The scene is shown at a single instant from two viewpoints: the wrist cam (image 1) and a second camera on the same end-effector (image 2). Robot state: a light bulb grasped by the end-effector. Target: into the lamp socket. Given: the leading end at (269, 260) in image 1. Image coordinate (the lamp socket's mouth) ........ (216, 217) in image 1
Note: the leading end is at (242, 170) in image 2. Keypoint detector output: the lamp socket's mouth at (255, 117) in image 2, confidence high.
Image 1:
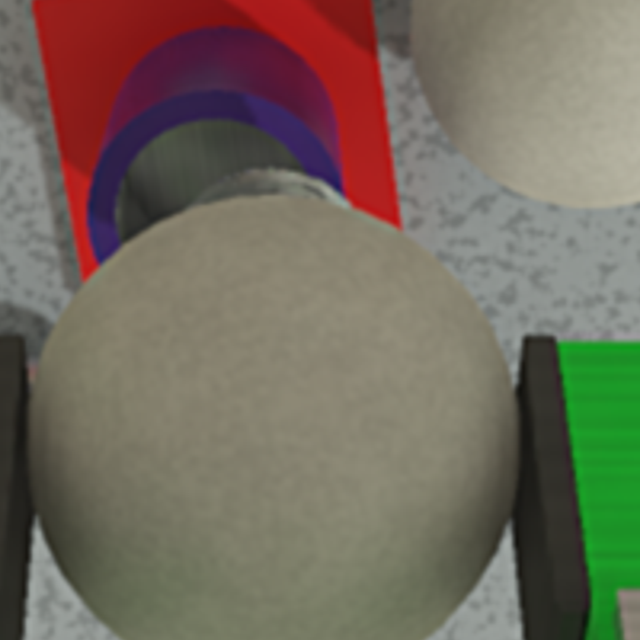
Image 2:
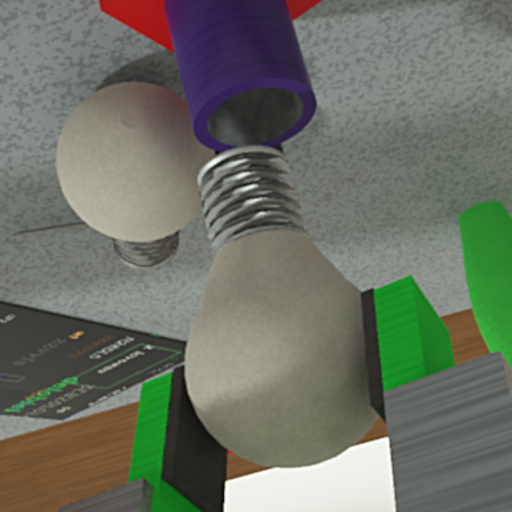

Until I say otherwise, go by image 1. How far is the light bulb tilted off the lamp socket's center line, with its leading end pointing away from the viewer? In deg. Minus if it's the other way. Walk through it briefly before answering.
If it were straight, the light bulb would be seen about 18° from end-on
It's seen about 19° from end-on
Its back end leans 19 - 18 = 1° away from the viewer, so its leading end points toward the viewer
Answer: -1

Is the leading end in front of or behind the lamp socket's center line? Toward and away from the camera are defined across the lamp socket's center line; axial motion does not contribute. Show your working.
Image 1: leading end at (269, 260), lamp socket at (216, 217)
Image 2: leading end at (242, 170), lamp socket at (255, 117)
Let g be the gap along the axis, d the offset away from image 1's camera, and s the offset to the right in image 1
s ≈ 4.7 mm
In image 1 it looks 3.2 mm out along the axis: 0.29 g + 0.96 d - 0.04 s = 3.2
In image 2 it looks 8.1 mm out along the axis: 0.84 g - 0.51 d + 0.17 s = 8.1
Solving: g = 9.2 mm, d = 0.8 mm
Answer: behind

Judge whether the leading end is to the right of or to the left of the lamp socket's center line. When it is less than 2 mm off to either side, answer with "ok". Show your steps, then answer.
Leading end at (269, 260), lamp socket at (216, 217)
Gap along the axis ≈ 9.2 mm
Pushed straight in, it lands at (269, 228)
Its miss has a component of 53.5 px to the right
Scale that way ≈ 11.42 px/mm
Offset = 53.5 / 11.42 = 4.7 mm
Answer: right
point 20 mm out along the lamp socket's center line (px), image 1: (209, 289)
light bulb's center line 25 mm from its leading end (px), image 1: (271, 374)
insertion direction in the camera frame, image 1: [0.01, -0.32, 0.95]
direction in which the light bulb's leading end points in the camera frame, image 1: [0.00, -0.35, 0.94]
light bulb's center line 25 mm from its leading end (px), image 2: (272, 296)
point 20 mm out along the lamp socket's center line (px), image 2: (281, 214)
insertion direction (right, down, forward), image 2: [-0.24, -0.91, 0.35]
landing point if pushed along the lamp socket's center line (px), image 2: (231, 126)
